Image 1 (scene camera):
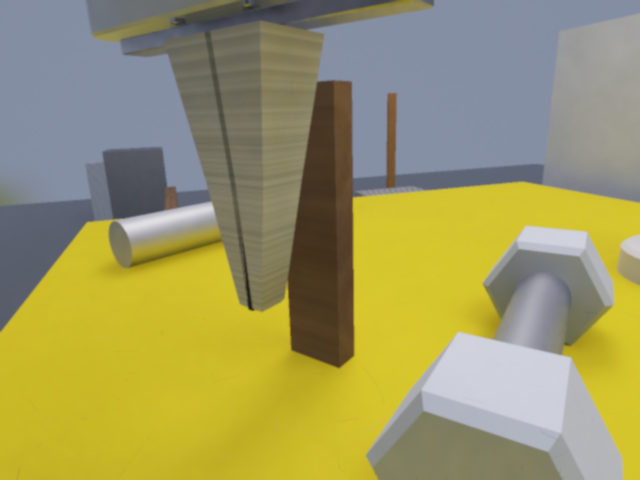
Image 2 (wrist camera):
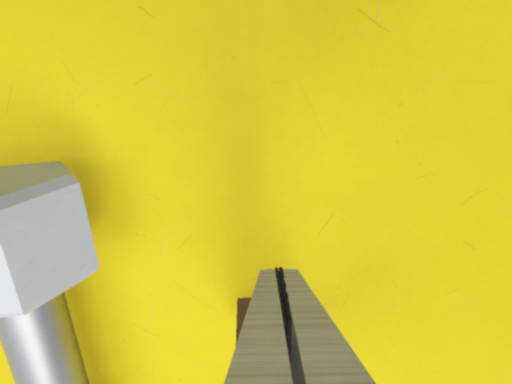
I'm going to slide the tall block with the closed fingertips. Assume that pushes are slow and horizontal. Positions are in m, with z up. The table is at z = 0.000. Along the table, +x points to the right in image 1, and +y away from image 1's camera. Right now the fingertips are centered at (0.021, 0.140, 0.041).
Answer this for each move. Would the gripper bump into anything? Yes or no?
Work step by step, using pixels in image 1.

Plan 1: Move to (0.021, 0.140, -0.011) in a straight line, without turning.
Path of the gripper's tip: (262, 304) to (270, 415)
Height above the table: 0.041 m to -0.011 m
After 0.041 m, a finger hits the table at (256, 400).
Answer: Yes
